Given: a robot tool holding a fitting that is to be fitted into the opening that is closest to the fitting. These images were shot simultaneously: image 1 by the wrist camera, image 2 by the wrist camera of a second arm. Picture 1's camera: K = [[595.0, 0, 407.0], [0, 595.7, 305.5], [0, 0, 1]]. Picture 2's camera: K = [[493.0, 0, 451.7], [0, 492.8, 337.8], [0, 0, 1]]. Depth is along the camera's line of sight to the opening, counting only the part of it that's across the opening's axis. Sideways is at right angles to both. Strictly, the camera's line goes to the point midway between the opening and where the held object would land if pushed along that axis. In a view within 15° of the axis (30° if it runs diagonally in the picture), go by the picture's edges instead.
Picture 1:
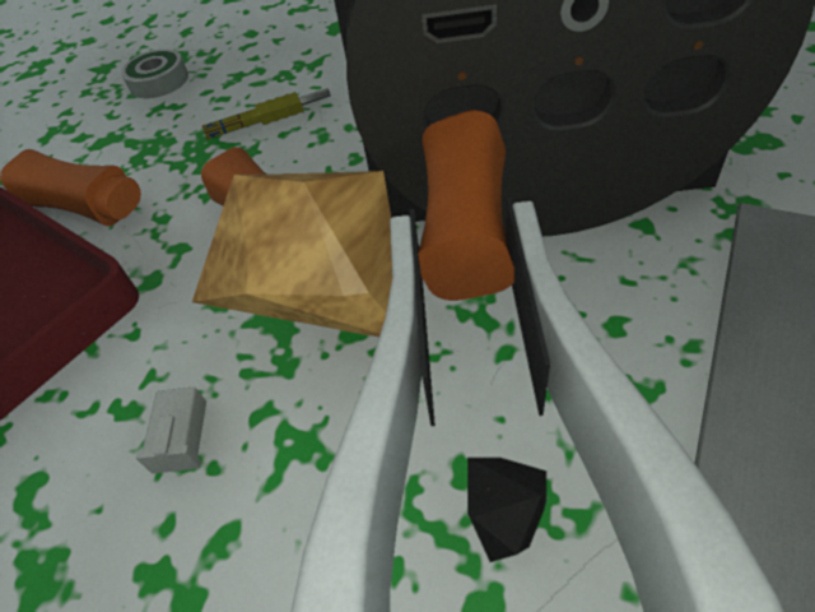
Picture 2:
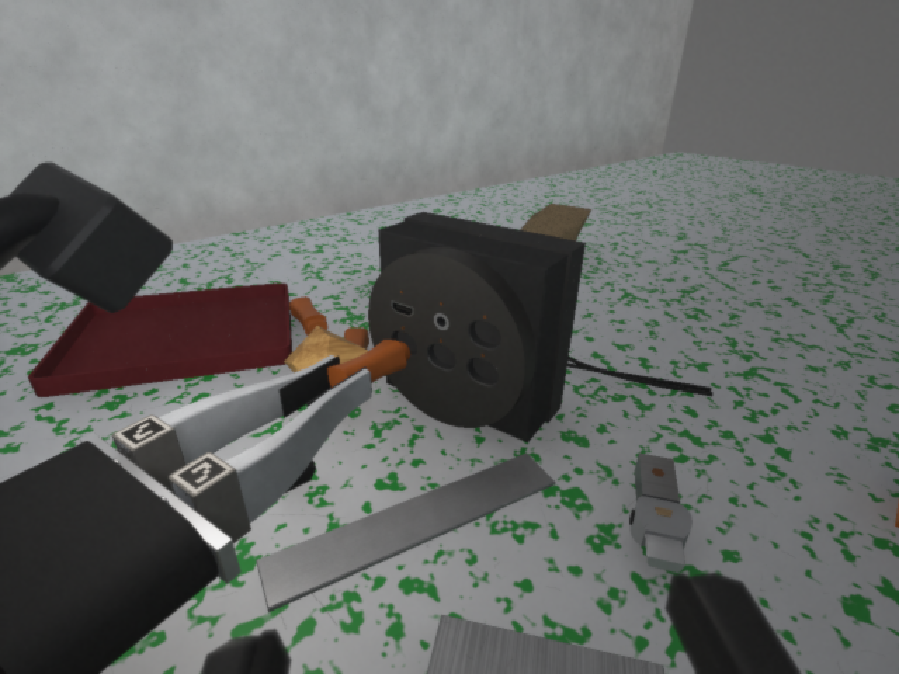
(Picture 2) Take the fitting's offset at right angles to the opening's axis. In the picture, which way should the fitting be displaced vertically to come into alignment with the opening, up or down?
Up

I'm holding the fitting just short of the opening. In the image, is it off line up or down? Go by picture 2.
down

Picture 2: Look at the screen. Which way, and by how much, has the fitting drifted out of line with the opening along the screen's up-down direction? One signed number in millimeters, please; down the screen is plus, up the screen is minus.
+2.5 mm

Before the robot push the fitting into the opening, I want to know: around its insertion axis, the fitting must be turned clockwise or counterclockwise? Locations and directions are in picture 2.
Clockwise

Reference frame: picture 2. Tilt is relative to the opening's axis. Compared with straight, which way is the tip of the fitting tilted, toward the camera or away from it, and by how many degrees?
Toward the camera, 4°

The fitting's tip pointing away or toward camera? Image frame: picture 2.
toward

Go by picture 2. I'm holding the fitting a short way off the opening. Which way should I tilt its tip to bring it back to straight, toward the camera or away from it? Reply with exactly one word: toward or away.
away

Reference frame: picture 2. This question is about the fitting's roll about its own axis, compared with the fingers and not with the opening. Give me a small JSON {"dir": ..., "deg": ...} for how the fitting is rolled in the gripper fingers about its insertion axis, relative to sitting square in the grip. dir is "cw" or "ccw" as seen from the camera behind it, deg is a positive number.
{"dir": "ccw", "deg": 15}

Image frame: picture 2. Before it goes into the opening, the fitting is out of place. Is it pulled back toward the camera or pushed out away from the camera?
Pushed out

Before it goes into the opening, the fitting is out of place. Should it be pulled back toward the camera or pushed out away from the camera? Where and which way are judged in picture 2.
Pulled back

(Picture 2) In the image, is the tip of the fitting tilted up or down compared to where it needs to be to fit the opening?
down

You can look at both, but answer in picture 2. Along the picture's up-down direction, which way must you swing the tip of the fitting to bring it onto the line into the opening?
Upward

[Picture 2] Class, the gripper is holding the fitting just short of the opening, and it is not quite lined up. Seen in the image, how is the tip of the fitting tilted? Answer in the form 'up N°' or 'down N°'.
down 3°
